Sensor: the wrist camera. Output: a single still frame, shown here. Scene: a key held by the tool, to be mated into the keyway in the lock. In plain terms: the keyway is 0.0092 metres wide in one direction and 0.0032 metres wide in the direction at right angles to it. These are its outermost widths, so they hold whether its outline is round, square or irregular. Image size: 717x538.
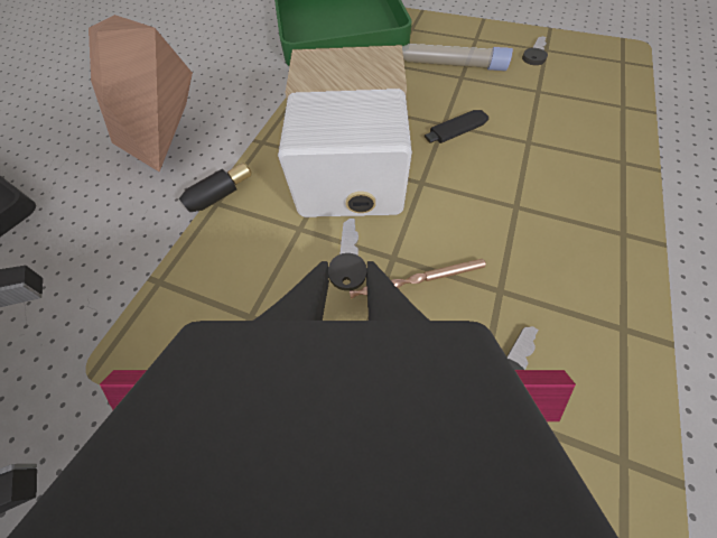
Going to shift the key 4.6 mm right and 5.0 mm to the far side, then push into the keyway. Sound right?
Not yet. Tilt the key's rear end 4° right, pivoting on its tip. Twist it 2° counterclockwise, as seen from its rear end. Then make that move, and guide it straight in.
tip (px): (352, 220)
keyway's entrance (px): (360, 204)
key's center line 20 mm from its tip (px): (349, 253)
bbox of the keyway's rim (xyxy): [352, 202, 369, 206]
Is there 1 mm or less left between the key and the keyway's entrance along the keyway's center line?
no
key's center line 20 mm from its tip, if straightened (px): (351, 253)
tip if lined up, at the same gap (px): (360, 225)
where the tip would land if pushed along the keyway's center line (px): (352, 198)
